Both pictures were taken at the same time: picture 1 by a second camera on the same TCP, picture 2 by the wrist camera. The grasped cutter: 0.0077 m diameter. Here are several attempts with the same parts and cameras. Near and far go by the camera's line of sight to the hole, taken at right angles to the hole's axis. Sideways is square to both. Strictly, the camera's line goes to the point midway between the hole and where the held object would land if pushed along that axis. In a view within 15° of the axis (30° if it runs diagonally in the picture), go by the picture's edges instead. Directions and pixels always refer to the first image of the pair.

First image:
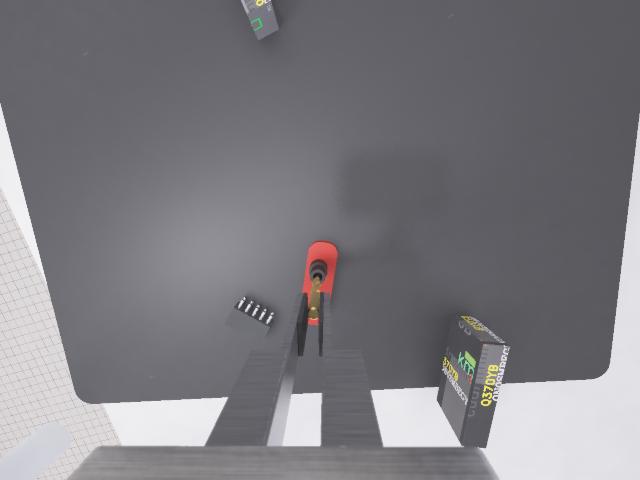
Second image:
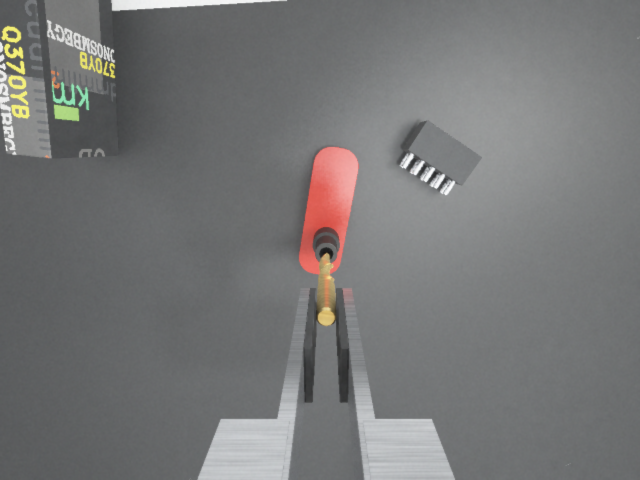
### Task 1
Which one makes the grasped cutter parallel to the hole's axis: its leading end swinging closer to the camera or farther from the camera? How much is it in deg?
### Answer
0°
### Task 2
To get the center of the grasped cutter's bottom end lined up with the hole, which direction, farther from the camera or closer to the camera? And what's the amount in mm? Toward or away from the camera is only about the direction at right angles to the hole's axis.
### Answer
0.0 mm
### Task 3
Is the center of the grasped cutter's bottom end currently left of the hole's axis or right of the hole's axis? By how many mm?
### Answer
0.0 mm
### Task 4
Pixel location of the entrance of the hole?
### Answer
[317, 277]

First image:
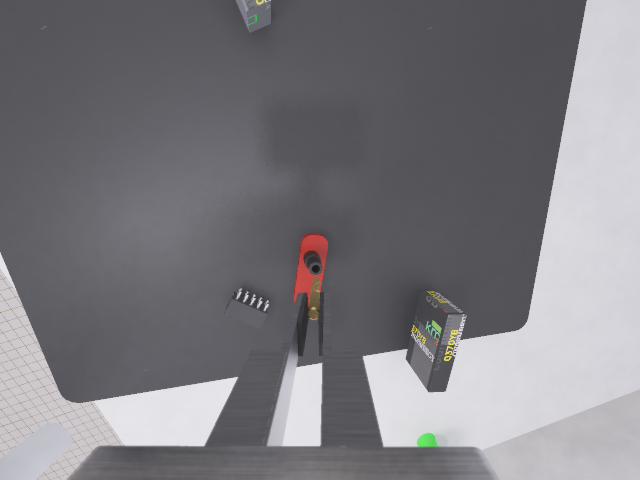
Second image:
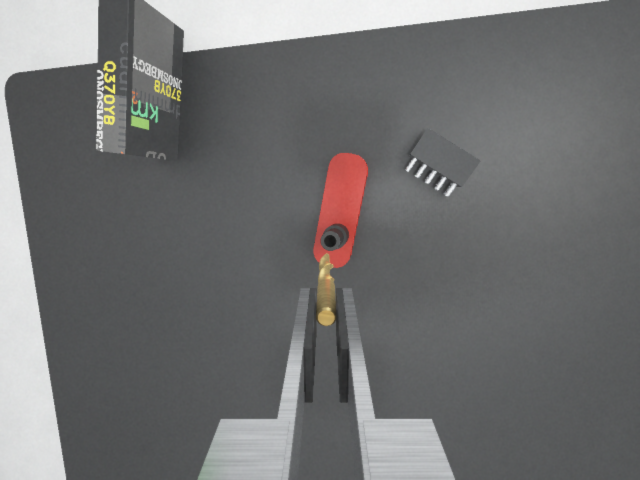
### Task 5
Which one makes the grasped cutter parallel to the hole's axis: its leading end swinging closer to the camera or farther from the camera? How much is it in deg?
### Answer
closer, 10°
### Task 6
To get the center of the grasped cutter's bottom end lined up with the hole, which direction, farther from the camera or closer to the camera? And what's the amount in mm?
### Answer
farther, 5.8 mm
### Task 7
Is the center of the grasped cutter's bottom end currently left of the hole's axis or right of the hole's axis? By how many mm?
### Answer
left, 2.9 mm
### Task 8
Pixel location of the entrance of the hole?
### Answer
[315, 268]

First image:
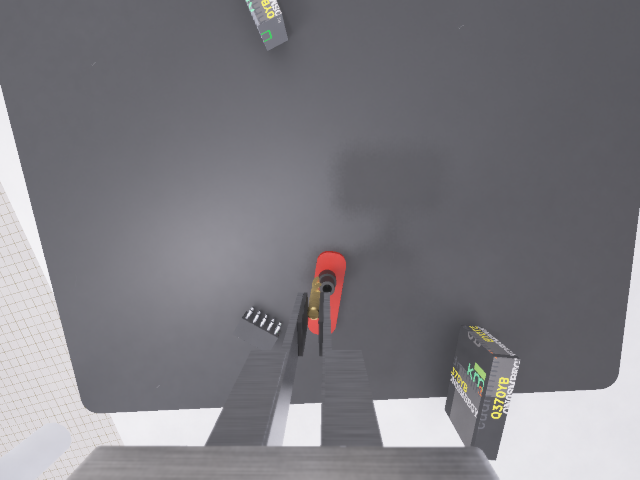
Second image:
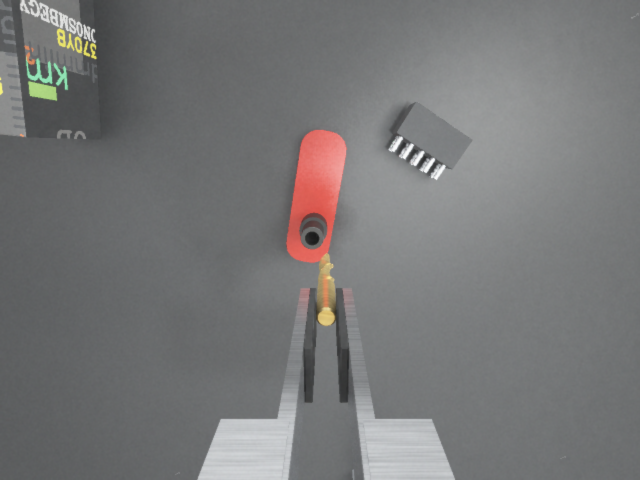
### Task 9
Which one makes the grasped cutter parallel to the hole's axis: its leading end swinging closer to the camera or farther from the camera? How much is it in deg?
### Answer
0°
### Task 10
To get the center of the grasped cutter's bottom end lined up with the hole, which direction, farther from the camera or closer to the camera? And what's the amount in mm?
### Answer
farther, 9.5 mm
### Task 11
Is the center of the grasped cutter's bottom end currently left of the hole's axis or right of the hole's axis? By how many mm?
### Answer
left, 8.6 mm
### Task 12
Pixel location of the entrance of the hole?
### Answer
[327, 289]

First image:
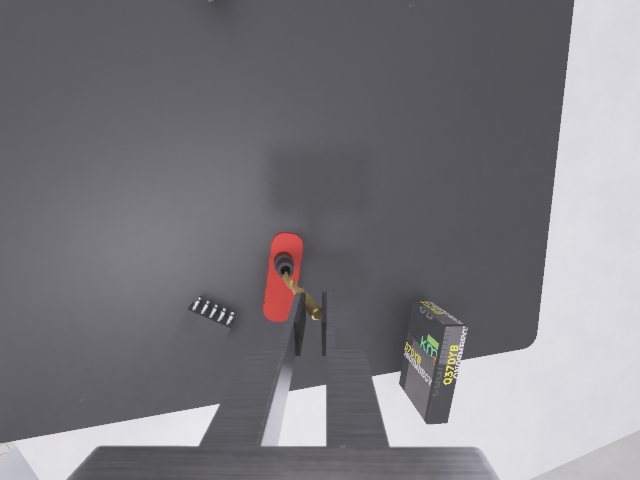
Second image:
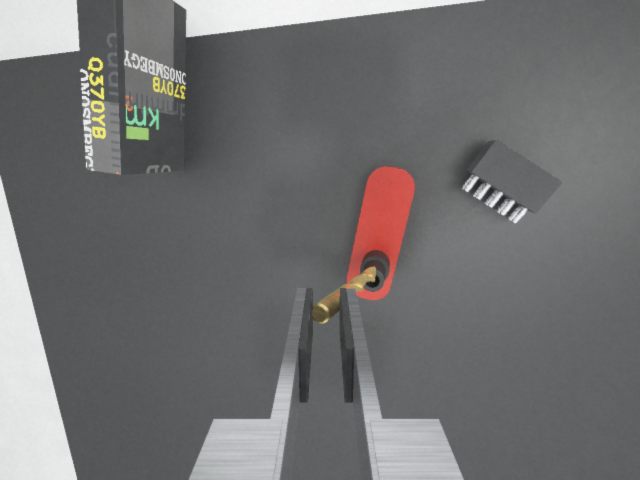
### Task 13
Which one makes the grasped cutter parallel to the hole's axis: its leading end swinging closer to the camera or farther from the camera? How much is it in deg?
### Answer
farther, 6°
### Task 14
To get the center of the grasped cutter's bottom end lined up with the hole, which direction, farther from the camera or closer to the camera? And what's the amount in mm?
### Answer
closer, 4.4 mm
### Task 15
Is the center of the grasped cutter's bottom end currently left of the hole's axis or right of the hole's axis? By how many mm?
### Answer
left, 0.9 mm
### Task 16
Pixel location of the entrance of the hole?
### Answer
[285, 270]
